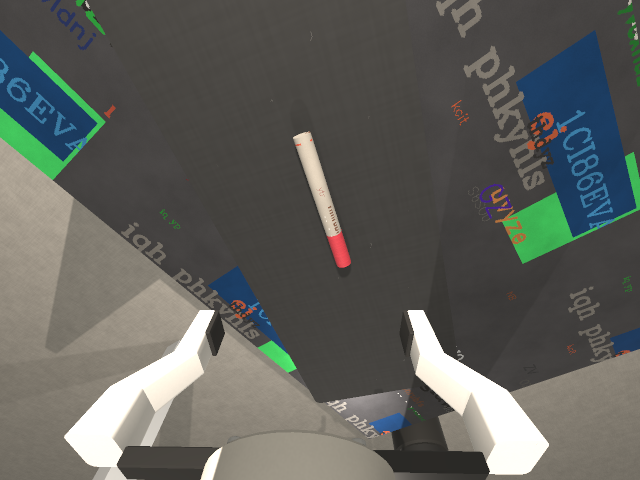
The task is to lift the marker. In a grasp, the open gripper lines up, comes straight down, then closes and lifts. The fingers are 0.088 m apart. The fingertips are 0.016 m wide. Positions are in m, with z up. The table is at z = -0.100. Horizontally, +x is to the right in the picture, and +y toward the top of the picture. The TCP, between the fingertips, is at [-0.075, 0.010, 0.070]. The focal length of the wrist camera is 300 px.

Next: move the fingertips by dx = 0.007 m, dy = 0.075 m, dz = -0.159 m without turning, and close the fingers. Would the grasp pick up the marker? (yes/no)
no

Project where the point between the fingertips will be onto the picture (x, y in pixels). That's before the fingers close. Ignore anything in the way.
[327, 111]

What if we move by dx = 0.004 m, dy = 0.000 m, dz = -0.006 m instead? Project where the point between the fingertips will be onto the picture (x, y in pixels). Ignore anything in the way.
[319, 313]

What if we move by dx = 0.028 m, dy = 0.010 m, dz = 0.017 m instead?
[374, 336]

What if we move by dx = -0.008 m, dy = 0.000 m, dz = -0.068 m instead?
[304, 248]

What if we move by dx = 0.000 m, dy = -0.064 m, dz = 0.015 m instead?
[311, 424]

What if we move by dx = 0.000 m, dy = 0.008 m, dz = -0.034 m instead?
[313, 267]

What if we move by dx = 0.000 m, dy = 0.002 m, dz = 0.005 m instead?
[310, 326]

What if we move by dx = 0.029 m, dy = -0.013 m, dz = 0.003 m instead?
[368, 345]

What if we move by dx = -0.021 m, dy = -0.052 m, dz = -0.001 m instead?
[275, 383]
